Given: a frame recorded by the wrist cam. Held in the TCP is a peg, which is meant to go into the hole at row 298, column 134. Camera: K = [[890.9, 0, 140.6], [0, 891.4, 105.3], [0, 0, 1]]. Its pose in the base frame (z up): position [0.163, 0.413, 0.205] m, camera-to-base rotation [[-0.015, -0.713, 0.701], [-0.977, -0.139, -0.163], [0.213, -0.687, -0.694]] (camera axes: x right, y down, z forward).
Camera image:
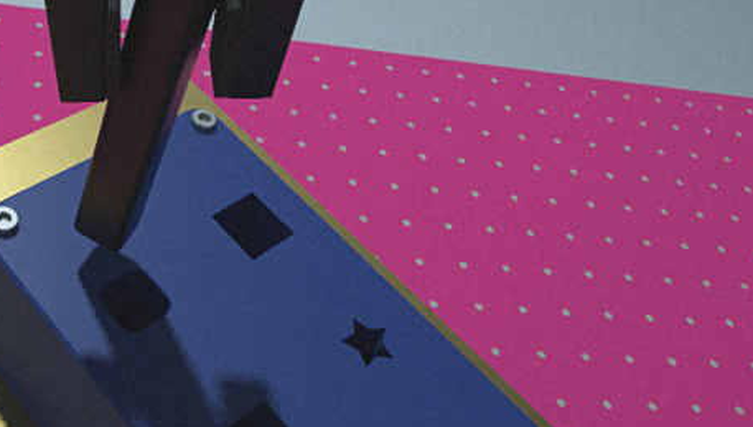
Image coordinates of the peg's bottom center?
(106, 223)
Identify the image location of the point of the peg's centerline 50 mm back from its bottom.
(164, 39)
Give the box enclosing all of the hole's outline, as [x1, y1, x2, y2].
[92, 263, 176, 336]
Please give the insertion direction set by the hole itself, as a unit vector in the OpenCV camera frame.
[-0.21, 0.69, 0.69]
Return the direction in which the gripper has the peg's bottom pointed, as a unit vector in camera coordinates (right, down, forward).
[-0.21, 0.69, 0.69]
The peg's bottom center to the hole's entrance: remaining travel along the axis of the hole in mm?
9.2 mm
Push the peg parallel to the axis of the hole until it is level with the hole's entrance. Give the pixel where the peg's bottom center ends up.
(98, 249)
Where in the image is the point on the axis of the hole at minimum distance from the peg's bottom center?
(144, 273)
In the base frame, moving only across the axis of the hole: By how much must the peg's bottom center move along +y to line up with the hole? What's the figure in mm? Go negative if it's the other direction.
-7.6
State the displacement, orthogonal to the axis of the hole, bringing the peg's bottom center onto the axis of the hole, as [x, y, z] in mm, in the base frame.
[-11.0, -7.6, 0.0]
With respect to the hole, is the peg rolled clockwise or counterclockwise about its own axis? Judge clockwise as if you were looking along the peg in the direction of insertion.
Counterclockwise
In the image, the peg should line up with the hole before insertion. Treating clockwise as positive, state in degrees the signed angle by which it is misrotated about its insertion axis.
-22°
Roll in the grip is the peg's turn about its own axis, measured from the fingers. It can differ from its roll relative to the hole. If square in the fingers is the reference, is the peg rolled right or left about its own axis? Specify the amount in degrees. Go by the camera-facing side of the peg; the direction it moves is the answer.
Left, 31 degrees
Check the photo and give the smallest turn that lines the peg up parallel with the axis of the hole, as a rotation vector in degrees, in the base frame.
[0, 0, 0]
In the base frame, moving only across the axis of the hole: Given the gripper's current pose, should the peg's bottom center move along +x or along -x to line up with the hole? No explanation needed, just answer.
-x
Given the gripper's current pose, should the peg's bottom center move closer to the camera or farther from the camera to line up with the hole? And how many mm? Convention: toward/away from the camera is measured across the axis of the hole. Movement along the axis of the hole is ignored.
Closer, 8.5 mm
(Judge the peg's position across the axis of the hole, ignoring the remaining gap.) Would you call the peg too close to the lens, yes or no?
No
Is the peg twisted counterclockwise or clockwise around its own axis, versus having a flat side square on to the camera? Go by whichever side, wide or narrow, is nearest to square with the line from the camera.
Clockwise
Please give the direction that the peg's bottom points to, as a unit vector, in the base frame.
[0.00, 0.00, -1.00]
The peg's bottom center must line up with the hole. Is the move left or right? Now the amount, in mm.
Right, 10.3 mm
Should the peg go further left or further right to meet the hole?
right
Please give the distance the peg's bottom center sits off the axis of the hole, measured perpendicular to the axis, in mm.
13.3 mm
